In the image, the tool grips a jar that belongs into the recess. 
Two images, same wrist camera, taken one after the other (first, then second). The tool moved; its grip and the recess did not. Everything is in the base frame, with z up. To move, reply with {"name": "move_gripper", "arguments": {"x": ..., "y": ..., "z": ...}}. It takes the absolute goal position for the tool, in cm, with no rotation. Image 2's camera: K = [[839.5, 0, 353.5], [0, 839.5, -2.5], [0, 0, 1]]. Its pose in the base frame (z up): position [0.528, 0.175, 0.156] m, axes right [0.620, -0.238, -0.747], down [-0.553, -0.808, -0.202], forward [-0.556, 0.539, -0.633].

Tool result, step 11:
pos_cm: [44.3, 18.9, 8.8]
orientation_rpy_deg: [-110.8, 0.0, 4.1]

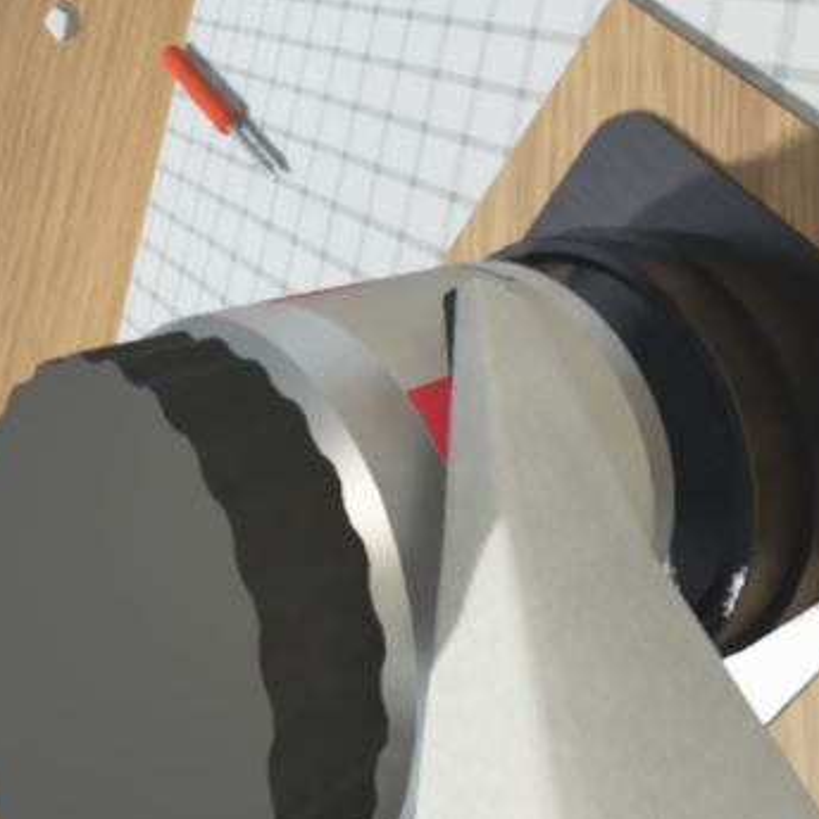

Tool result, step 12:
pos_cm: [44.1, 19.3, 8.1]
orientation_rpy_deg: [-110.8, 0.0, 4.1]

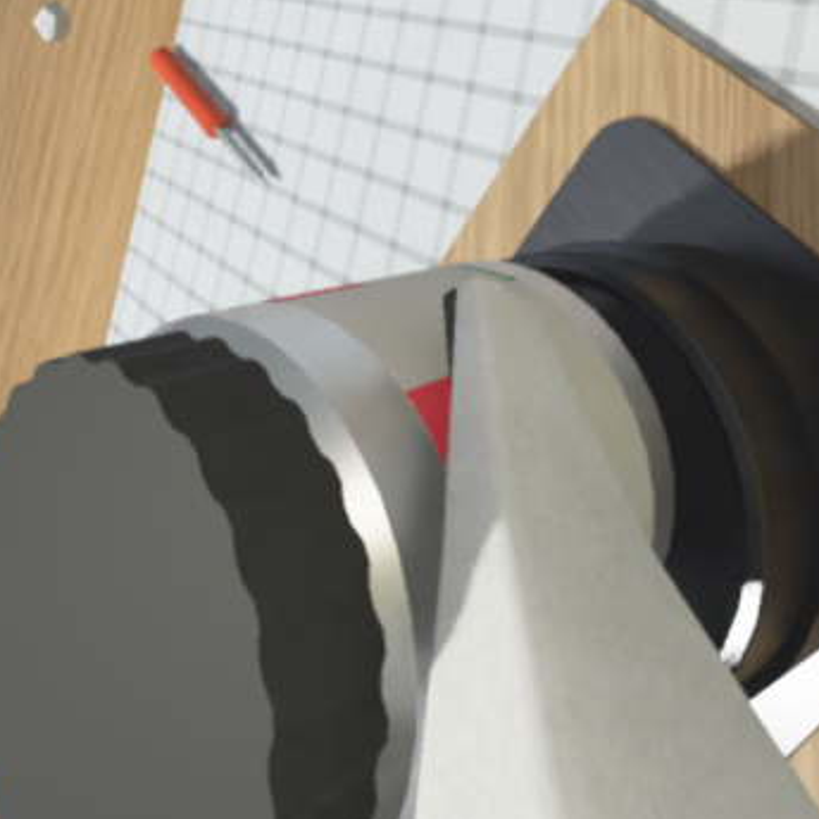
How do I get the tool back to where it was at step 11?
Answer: {"name": "move_gripper", "arguments": {"x": 44.3, "y": 18.9, "z": 8.8}}
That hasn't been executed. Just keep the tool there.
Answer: {"name": "move_gripper", "arguments": {"x": 44.1, "y": 19.3, "z": 8.1}}
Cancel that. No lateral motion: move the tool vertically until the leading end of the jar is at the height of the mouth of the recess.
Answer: {"name": "move_gripper", "arguments": {"x": 44.1, "y": 19.3, "z": 7.3}}
